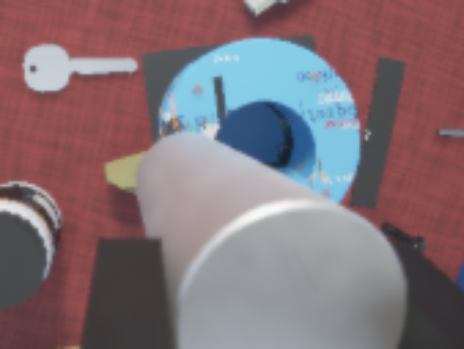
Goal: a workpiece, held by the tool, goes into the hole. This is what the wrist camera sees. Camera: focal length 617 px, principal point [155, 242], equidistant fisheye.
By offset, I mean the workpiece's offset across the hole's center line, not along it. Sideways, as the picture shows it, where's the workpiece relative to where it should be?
Too far left
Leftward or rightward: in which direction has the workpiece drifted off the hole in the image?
Leftward
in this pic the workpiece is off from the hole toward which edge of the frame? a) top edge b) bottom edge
b
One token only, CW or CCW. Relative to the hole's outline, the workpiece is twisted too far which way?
CW
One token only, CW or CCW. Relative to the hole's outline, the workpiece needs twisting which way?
CCW
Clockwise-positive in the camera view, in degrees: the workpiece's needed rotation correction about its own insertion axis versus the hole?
-10°
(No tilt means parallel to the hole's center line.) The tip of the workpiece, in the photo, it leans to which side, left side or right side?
left
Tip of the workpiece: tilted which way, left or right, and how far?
3° to the left
